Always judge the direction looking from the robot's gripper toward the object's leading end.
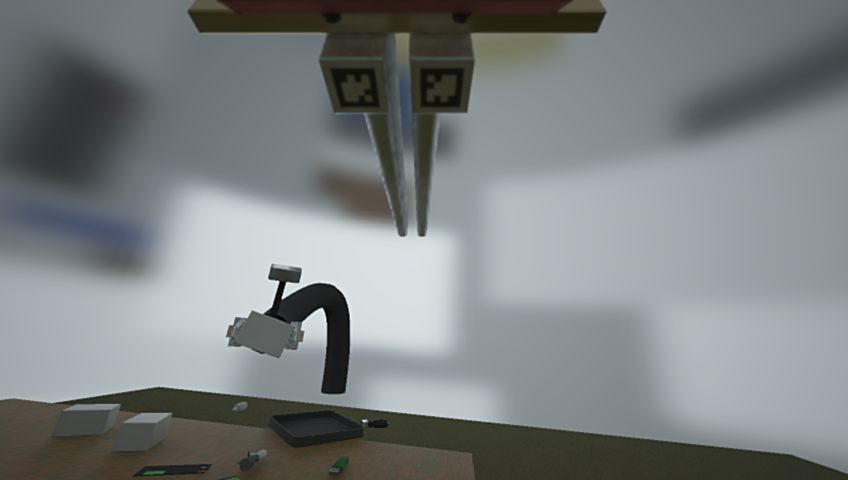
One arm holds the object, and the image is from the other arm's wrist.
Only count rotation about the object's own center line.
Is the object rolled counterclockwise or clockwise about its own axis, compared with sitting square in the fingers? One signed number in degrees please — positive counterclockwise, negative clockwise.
16

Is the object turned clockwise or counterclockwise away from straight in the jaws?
counterclockwise
